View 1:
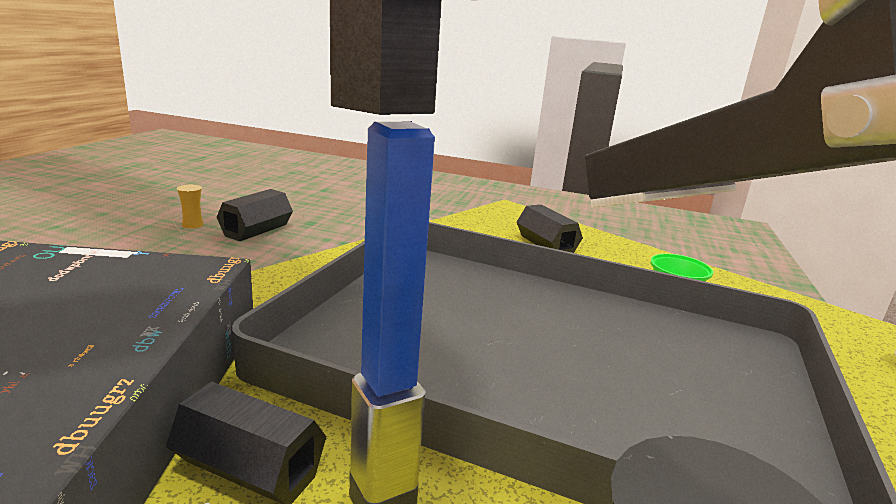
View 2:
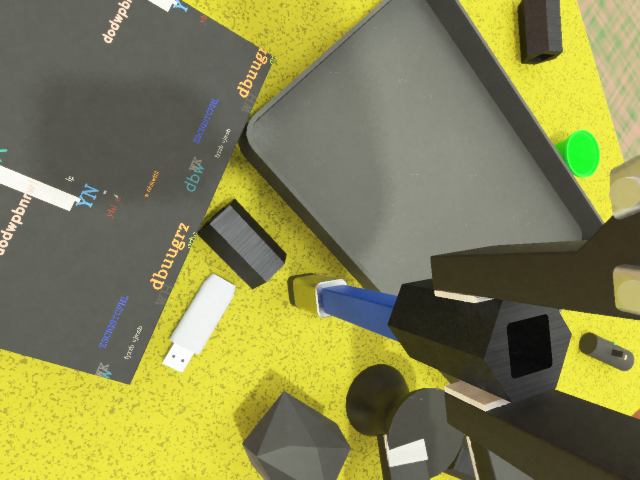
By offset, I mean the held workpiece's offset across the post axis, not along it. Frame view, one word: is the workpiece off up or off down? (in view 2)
up
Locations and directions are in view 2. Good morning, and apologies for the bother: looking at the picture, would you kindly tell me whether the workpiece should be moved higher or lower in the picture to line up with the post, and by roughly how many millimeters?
Lower, by 3 mm
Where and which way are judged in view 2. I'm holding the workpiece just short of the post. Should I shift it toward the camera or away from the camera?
I should shift it away from the camera.
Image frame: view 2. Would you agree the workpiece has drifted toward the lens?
Yes
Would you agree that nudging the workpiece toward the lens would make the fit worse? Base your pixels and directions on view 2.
Yes
